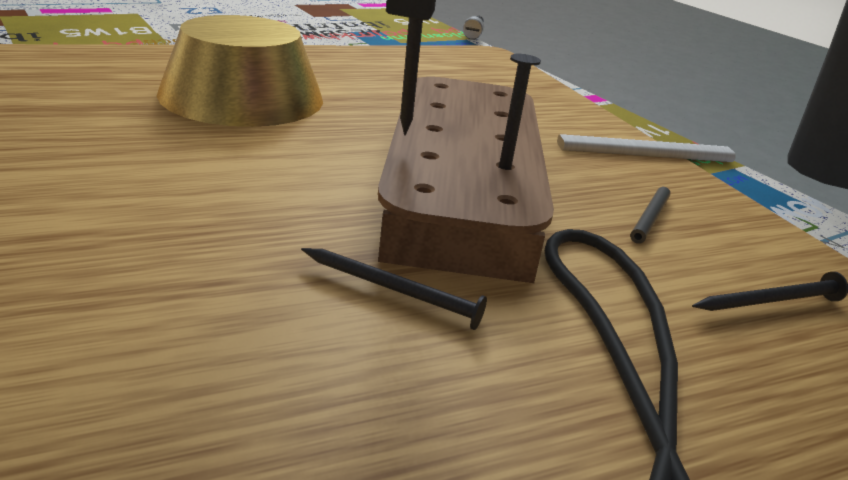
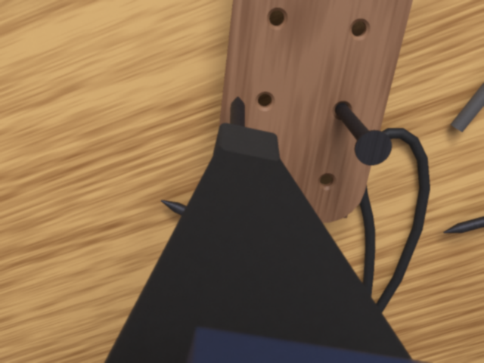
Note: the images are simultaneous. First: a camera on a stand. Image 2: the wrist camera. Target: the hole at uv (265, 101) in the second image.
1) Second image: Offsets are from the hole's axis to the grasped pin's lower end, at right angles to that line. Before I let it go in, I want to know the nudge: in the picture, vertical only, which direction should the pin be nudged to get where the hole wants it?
Down

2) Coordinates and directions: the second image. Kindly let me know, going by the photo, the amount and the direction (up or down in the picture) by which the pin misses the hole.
Up, 3.2 mm

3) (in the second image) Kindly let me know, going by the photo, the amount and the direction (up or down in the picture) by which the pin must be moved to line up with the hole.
Down, 3.2 mm

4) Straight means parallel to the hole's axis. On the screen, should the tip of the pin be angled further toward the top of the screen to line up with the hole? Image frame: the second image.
No

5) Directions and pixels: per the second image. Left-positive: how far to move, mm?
-10.2 mm

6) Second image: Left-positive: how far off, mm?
10.2 mm

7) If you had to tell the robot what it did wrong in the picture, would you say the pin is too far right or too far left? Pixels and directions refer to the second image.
I'd say it's too far left.
